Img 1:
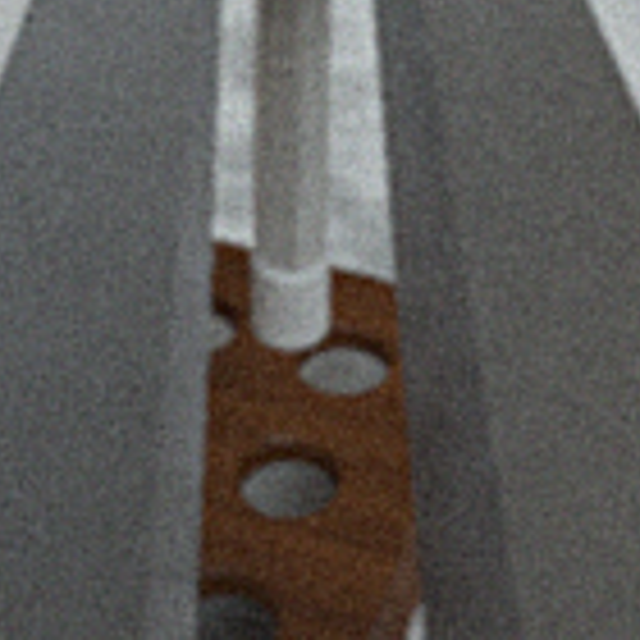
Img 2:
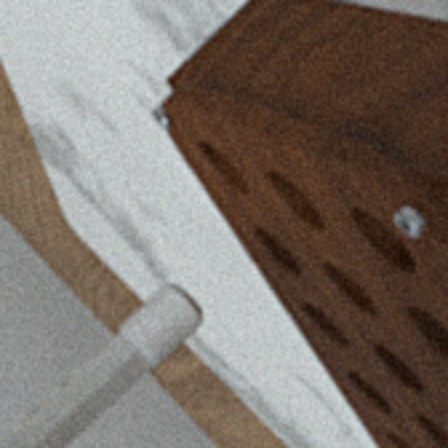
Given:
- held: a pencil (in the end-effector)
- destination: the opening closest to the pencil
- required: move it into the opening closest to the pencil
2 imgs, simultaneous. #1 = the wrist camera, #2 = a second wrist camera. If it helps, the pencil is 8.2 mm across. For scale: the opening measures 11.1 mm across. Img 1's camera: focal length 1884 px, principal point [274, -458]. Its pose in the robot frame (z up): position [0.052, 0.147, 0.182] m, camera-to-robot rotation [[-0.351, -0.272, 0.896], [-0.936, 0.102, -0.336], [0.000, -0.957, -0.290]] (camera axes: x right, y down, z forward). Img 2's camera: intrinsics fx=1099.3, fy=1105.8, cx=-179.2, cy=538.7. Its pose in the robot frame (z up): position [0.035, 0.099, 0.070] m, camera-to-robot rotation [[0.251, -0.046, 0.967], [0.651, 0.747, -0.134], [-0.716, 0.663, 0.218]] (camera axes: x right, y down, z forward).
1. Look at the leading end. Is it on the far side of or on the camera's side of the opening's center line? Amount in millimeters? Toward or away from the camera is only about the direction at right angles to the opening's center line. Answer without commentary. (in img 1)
0.7 mm to the camera's side

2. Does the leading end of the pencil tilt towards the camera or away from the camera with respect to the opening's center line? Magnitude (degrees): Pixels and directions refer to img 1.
3.1 degrees away
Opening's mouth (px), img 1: [289, 475]
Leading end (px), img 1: [289, 328]
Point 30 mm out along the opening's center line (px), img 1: [289, 244]
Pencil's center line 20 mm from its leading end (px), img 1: [290, 174]
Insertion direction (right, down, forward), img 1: [0.00, 0.96, 0.29]
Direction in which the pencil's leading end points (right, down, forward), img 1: [0.00, 0.94, 0.34]
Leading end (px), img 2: [188, 299]
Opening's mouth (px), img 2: [294, 202]
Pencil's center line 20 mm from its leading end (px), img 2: [86, 394]
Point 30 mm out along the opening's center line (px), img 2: [134, 346]
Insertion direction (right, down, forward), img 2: [0.72, -0.66, -0.22]
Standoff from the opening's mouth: 19.9 mm
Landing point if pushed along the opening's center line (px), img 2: [296, 201]
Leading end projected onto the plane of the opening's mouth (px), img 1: [289, 479]
